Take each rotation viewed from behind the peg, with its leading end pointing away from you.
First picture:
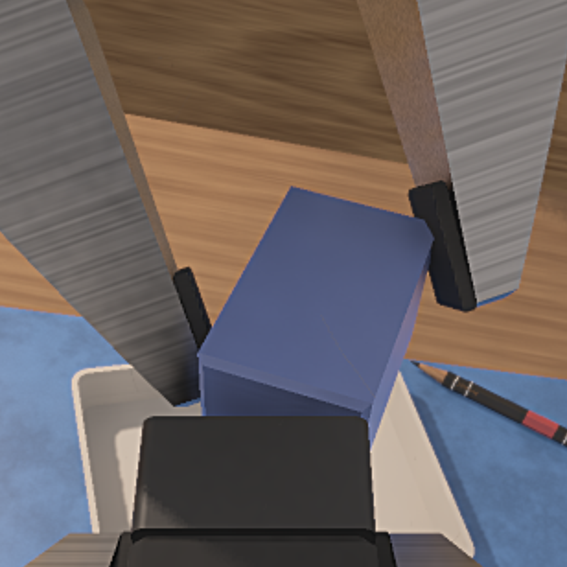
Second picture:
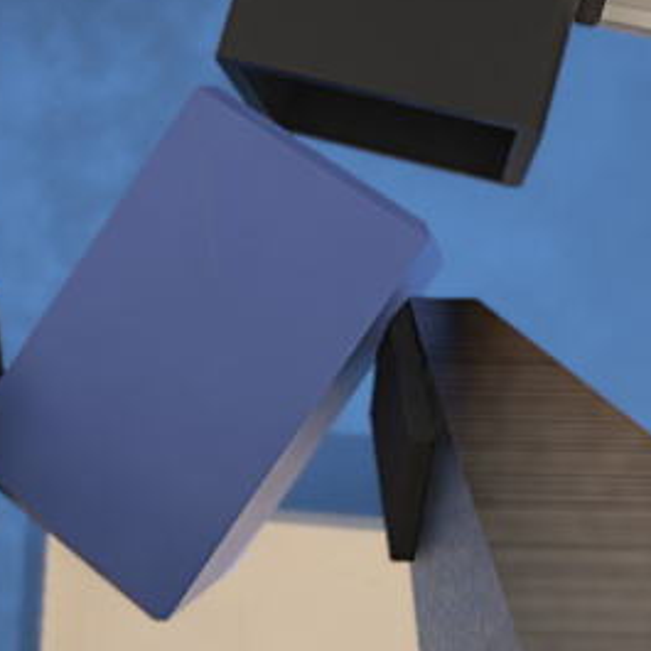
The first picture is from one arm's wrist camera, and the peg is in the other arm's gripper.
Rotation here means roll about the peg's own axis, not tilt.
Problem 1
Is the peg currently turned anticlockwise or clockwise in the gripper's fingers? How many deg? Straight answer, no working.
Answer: Anticlockwise, 17 degrees
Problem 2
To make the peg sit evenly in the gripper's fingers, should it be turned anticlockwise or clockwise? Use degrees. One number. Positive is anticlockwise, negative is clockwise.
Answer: -17
